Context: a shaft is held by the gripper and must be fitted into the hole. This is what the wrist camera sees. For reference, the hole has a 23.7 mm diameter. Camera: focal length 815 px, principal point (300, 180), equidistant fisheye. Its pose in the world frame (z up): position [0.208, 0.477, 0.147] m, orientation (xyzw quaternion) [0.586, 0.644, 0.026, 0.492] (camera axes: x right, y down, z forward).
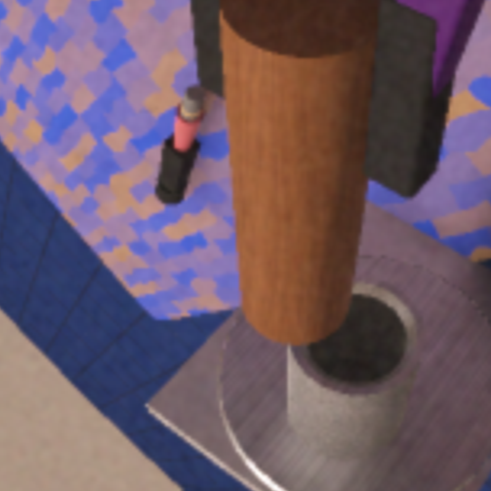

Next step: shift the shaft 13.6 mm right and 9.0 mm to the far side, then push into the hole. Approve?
No. Tilt the shaft's back end 3 degrees to the far side, pivoting on its tip. Then make that move, and guide it straight in.
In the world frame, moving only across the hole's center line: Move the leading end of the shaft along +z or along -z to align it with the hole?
-z
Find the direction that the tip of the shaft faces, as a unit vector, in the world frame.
[0.96, -0.26, -0.03]
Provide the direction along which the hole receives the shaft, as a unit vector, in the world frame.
[0.97, -0.23, 0.00]
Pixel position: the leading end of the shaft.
(295, 295)
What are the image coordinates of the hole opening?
(357, 333)
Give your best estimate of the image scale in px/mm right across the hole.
4.3
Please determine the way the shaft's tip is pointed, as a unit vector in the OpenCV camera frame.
[-0.02, 0.60, 0.80]
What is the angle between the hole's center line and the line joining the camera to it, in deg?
29 degrees
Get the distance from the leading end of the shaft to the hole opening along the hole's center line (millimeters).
29.1 mm
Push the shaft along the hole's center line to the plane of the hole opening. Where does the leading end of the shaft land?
(294, 362)
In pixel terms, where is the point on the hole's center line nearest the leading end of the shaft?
(367, 263)
